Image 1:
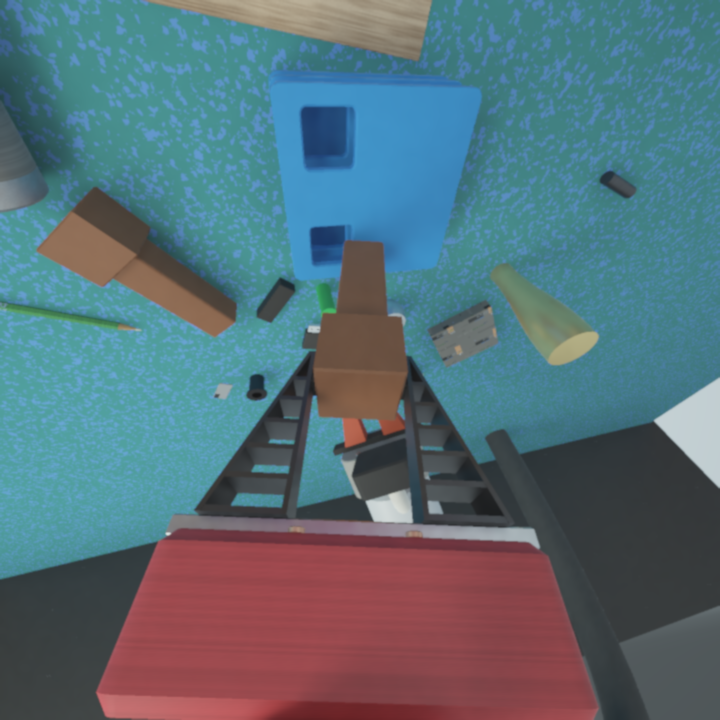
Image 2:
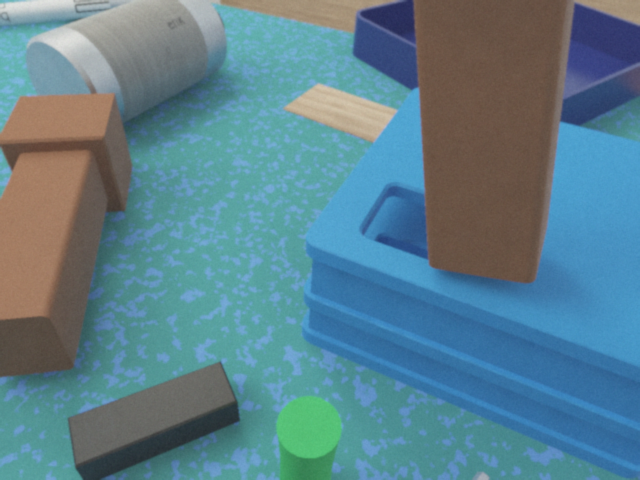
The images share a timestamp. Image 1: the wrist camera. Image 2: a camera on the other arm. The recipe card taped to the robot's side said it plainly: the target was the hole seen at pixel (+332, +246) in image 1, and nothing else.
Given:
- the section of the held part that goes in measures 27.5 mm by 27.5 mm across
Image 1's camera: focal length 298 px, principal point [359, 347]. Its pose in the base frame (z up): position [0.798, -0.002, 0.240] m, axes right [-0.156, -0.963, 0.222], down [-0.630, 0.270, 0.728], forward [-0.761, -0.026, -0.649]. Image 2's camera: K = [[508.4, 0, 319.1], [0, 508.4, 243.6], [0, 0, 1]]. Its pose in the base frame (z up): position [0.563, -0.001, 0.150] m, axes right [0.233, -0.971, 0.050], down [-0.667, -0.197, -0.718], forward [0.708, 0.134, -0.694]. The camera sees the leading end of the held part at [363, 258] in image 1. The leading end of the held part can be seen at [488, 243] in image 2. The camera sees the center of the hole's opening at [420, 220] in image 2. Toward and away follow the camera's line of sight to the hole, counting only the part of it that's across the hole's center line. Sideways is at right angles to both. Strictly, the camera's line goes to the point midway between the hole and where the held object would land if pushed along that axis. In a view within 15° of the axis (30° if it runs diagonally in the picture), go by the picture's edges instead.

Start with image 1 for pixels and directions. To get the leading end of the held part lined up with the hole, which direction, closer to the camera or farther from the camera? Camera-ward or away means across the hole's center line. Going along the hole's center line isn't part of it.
Closer

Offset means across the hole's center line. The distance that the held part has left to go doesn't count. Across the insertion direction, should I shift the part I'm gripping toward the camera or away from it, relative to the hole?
I should shift it toward the camera.

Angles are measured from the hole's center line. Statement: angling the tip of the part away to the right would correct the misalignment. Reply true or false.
false

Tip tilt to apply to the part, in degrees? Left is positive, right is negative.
+13°

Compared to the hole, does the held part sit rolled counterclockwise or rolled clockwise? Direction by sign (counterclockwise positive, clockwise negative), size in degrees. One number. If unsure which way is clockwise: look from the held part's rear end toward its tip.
0

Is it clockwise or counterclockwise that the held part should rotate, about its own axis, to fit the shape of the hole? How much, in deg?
0 degrees

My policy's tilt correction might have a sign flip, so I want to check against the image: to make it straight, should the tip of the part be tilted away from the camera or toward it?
The tip should be tilted toward the camera.

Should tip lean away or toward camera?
toward
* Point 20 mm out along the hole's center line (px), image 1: [337, 262]
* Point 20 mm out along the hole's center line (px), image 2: [433, 167]
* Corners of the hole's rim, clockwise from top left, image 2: [391, 181], [476, 208], [454, 266], [358, 233]
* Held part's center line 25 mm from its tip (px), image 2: [491, 165]
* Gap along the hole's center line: 6.2 mm
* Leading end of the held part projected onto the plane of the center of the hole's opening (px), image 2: [482, 259]
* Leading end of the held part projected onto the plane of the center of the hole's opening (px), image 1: [361, 254]

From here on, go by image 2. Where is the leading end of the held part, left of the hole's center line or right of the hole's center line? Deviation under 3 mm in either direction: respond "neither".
Right

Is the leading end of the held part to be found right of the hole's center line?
Yes

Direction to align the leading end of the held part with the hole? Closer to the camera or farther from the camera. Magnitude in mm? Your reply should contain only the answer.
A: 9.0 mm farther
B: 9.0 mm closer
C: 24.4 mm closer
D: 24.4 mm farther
A

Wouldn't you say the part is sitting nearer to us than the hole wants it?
Yes
